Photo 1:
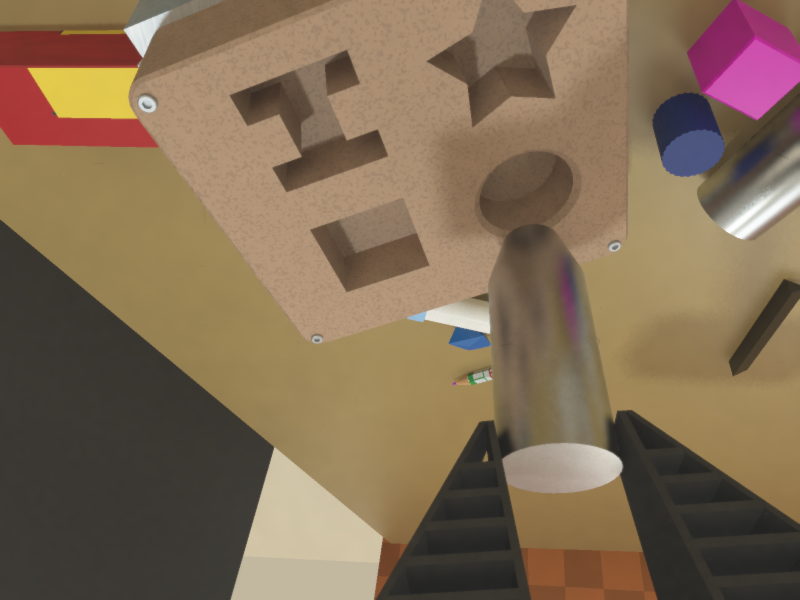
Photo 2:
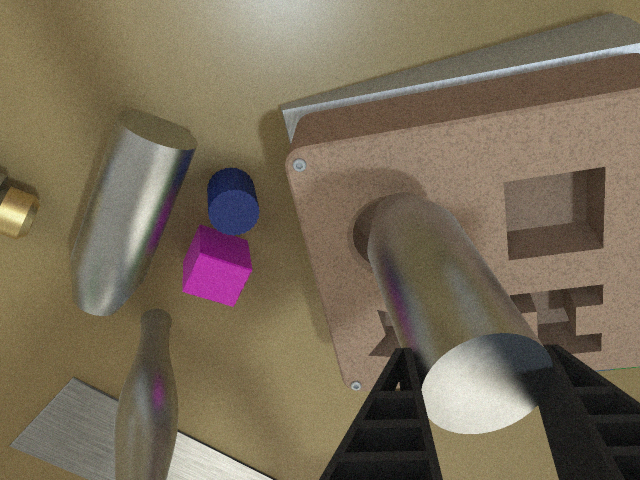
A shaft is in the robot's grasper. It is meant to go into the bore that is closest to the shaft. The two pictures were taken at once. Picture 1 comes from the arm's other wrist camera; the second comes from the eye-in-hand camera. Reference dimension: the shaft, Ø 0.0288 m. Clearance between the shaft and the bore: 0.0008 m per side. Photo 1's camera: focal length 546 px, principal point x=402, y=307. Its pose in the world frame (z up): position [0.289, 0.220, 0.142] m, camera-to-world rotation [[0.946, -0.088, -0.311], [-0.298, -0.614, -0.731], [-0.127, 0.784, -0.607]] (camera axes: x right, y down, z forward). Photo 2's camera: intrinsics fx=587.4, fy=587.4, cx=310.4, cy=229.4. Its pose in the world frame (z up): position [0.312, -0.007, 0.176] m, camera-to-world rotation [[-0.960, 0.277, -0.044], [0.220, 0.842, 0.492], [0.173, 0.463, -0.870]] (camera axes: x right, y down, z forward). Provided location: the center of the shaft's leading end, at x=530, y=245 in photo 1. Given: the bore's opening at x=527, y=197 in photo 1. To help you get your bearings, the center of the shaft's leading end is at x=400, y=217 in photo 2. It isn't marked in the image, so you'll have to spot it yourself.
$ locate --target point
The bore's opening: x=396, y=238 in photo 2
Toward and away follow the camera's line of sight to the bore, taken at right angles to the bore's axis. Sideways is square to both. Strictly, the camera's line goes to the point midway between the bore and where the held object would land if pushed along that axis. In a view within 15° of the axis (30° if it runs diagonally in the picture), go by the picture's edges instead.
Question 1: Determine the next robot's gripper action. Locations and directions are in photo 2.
Swing the shaft's rear end 12 deg left, pivoting on its leading end. Move the shaft 2.0 mm left and 13.0 mm away from the camera. Then slide it straight in.

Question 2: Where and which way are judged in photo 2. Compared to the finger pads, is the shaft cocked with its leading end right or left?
left
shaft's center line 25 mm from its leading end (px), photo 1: x=538, y=304
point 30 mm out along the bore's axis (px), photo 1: x=558, y=260
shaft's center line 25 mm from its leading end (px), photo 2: x=421, y=258
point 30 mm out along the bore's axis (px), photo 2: x=399, y=290
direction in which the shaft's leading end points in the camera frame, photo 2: [-0.11, -0.49, 0.87]
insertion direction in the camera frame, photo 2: [0.09, -0.52, 0.85]
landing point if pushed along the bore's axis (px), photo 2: x=399, y=205
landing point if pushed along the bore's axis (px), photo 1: x=523, y=229
